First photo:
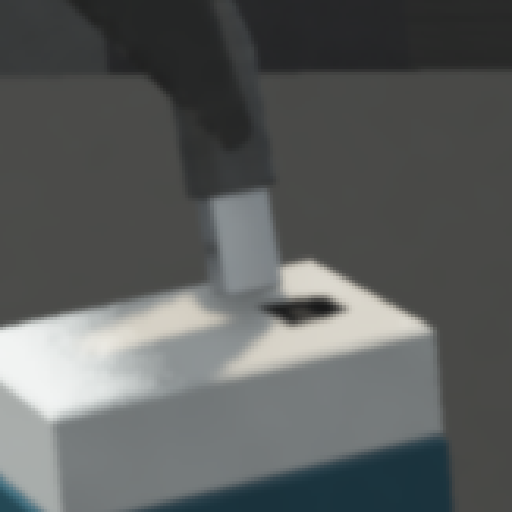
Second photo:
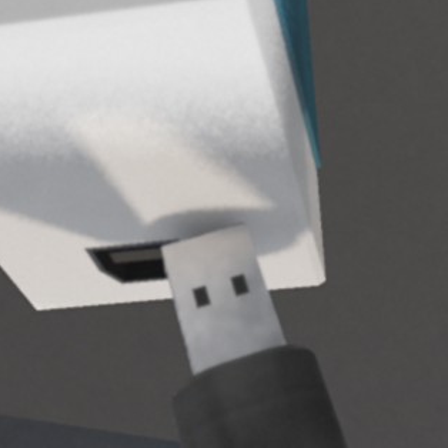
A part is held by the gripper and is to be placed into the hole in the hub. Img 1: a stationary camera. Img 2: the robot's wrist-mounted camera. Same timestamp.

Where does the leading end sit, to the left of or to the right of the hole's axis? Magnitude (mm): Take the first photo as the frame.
6.6 mm left

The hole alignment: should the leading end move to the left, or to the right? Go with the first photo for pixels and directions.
Right

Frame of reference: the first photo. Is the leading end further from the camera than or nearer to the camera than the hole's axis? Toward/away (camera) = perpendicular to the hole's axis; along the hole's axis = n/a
Further

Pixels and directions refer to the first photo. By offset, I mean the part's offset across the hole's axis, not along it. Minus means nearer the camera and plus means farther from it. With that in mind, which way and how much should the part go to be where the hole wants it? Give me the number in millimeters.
-4.9 mm

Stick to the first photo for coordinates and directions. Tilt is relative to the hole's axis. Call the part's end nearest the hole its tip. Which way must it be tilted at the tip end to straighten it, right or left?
left

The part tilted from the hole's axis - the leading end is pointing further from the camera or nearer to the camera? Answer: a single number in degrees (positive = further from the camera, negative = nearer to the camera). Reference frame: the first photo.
-15

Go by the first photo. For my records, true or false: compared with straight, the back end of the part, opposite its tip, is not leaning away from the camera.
False

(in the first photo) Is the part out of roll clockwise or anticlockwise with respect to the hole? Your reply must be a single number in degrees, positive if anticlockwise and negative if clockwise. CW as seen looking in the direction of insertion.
-9

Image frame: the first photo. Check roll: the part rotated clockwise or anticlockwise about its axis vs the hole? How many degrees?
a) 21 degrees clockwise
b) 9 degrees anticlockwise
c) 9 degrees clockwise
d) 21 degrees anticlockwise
c
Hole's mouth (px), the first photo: (305, 309)
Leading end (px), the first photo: (248, 290)
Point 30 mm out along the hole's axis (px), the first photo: (285, 66)
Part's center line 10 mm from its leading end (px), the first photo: (234, 208)
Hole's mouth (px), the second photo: (142, 262)
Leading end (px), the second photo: (204, 250)
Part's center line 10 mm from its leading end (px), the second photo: (235, 354)
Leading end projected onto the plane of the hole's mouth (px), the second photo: (204, 238)
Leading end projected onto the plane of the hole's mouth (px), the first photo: (249, 300)

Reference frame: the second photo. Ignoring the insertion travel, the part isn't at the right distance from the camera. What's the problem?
It's too close to the camera.

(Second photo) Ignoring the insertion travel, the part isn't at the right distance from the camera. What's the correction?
Move it farther from the camera.
